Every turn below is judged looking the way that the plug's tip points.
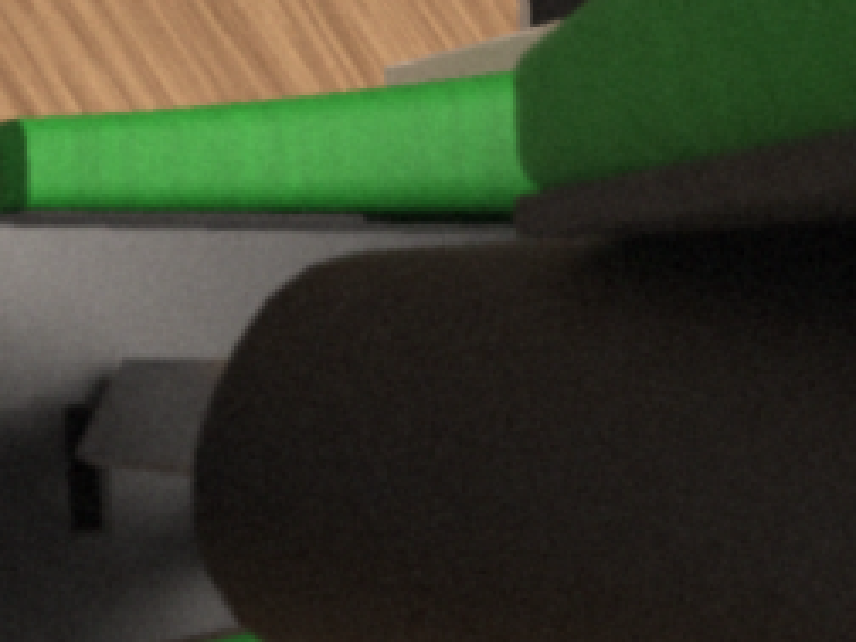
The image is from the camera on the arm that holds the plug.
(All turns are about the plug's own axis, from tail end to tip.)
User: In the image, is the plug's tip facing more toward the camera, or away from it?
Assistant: Away

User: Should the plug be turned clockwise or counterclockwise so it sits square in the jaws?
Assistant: Counterclockwise

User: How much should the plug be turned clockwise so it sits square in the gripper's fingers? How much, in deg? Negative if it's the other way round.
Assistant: -32
